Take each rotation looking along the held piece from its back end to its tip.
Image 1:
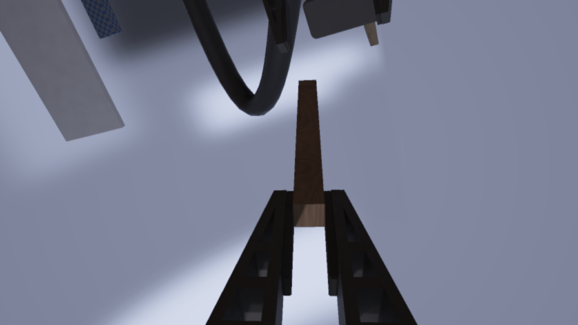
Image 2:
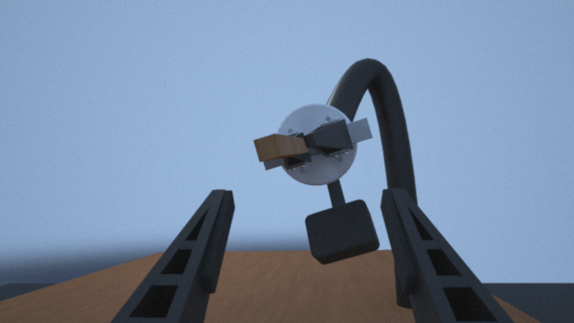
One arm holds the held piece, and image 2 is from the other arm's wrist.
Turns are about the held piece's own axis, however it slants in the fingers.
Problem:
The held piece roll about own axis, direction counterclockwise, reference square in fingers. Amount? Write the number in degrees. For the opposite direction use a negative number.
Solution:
1
